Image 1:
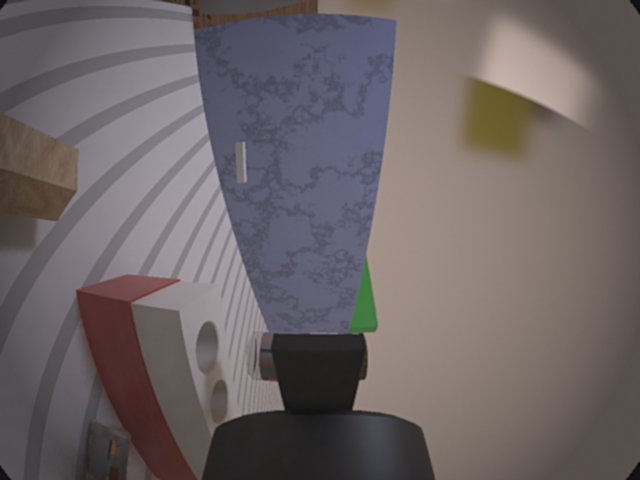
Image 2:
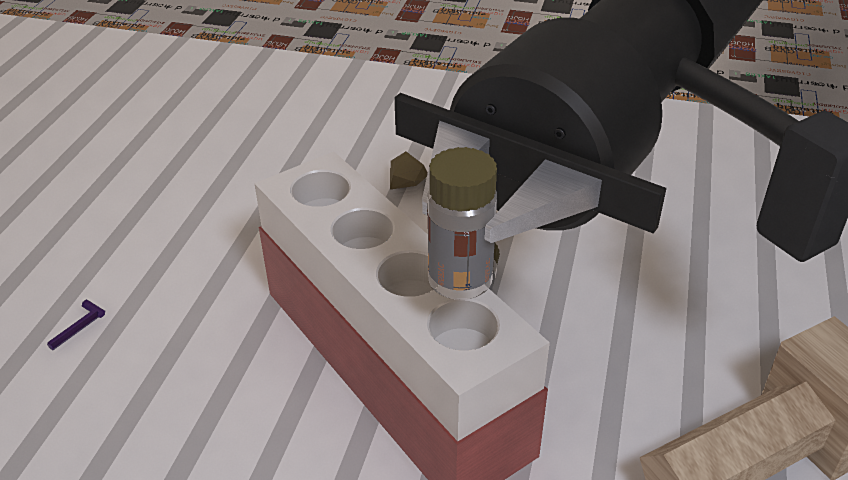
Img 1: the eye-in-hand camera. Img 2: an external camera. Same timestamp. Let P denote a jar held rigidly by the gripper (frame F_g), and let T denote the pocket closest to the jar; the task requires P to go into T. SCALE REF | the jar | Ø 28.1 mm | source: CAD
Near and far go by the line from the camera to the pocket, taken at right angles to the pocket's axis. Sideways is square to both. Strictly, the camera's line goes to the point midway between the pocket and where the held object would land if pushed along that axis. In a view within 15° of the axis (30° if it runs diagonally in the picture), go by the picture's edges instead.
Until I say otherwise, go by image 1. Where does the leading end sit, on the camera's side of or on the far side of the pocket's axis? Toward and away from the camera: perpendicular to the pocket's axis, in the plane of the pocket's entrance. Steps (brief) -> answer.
Image 1: leading end at (252, 355), pocket at (208, 348)
Image 2: leading end at (460, 280), pocket at (463, 323)
Let g be the gap along the axis, d the offset away from image 1's camera, and s the offset downward in image 1
s ≈ 1.3 mm
In image 1 it looks 24.3 mm out along the axis: 0.91 g + 0.42 d = 24.3
In image 2 it looks -2.0 mm across the axis (right is positive): -0.99 d - 0.13 s = -2.0
Solving: g = 25.8 mm, d = 1.8 mm
=> Far side

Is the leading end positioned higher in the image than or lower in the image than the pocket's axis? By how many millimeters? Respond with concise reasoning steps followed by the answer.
Leading end at (252, 355), pocket at (208, 348)
Gap along the axis ≈ 25.9 mm
Pushed straight in, it lands at (210, 350)
Its miss has a component of 2.1 px down in the image
Scale that way ≈ 1.66 px/mm
Offset = 2.1 / 1.66 = 1.3 mm
=> Lower, 1.3 mm

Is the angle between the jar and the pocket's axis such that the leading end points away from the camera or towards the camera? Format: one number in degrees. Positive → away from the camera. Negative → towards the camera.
0
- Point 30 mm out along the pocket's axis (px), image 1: (258, 353)
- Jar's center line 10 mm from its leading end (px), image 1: (269, 356)
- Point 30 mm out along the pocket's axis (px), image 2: (464, 275)
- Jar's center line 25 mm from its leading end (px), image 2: (461, 237)
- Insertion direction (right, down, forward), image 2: [0.01, 0.76, 0.65]
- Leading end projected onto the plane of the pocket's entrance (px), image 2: (459, 321)
